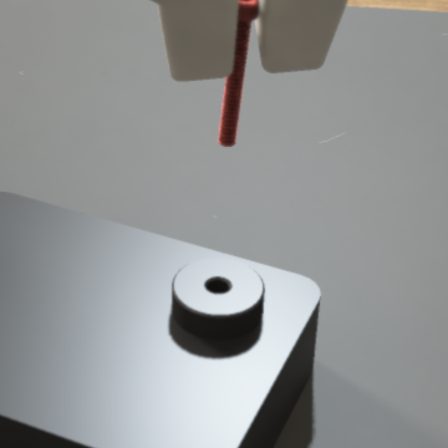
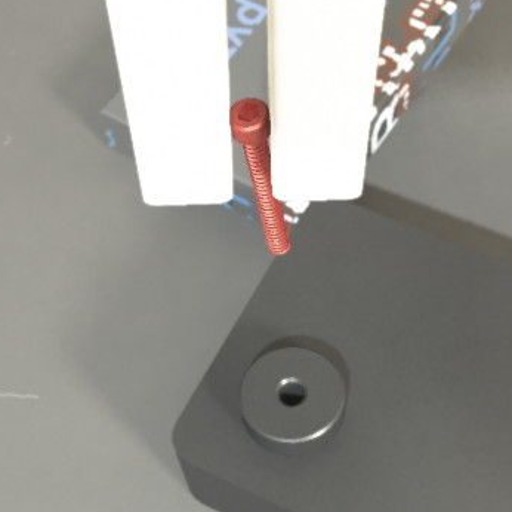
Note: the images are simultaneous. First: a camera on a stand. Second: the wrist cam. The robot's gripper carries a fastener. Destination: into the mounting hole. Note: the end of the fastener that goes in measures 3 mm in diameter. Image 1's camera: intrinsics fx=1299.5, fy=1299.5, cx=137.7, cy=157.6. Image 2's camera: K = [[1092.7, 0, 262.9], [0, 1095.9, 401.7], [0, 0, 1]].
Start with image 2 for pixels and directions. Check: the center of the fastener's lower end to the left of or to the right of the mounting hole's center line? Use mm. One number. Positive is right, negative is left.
0.5
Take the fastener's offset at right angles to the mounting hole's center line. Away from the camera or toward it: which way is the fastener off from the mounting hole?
away
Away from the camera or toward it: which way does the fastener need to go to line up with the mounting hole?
toward
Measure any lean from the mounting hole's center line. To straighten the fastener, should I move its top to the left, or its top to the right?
Top to the right
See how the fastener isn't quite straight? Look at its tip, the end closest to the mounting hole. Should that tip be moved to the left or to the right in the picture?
Left
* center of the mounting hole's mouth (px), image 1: (218, 285)
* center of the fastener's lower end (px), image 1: (226, 142)
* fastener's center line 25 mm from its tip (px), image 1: (244, 5)
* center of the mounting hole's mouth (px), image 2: (291, 392)
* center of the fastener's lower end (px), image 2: (279, 245)
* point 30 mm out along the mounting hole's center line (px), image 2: (280, 291)
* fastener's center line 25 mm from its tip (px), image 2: (249, 119)
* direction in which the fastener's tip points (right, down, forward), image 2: [0.14, 0.43, 0.89]
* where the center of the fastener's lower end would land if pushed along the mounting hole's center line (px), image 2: (291, 366)
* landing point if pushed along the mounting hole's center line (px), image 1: (220, 301)
